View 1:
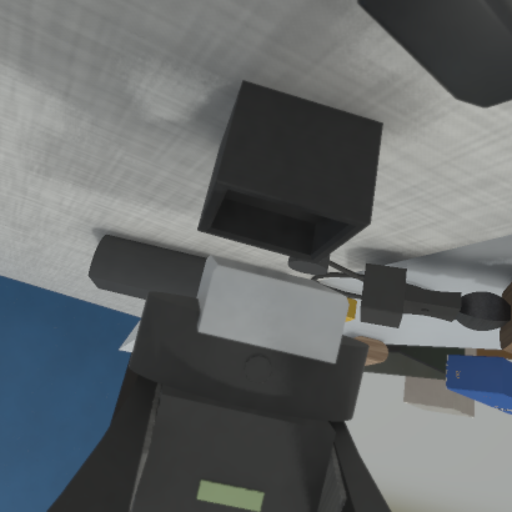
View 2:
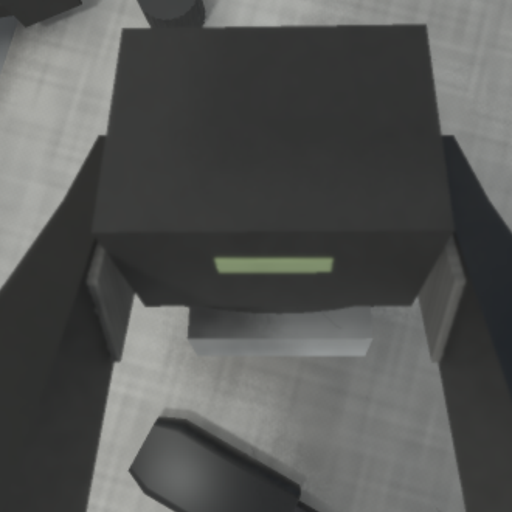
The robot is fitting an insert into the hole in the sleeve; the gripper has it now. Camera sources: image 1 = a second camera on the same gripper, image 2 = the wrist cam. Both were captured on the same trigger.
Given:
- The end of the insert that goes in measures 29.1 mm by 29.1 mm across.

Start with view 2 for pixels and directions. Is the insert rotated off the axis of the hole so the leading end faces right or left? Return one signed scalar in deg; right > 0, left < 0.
1
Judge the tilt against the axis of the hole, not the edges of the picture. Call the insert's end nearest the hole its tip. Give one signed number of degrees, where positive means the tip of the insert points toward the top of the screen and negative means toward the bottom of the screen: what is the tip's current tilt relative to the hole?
-20
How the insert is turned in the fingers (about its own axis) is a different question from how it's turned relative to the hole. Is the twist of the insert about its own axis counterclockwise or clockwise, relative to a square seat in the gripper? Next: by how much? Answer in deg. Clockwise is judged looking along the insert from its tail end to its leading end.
0°
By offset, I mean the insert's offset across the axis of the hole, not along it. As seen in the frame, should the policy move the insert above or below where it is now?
Above
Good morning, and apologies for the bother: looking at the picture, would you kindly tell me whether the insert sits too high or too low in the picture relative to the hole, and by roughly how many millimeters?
Too low, by 7 mm
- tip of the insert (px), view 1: (271, 273)
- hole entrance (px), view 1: (273, 228)
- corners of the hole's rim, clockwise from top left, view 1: (227, 191), (351, 226), (310, 258), (209, 230)
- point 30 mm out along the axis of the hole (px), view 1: (249, 346)
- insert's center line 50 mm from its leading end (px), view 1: (218, 488)
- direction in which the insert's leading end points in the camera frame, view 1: [0.24, -0.97, 0.06]
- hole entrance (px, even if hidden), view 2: (282, 244)
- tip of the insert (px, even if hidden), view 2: (281, 279)
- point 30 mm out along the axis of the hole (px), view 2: (284, 237)
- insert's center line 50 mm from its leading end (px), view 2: (273, 137)
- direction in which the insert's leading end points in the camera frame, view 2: [0.03, 0.46, 0.89]
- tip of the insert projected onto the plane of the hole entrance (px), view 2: (280, 278)
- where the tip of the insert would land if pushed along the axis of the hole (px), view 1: (282, 220)
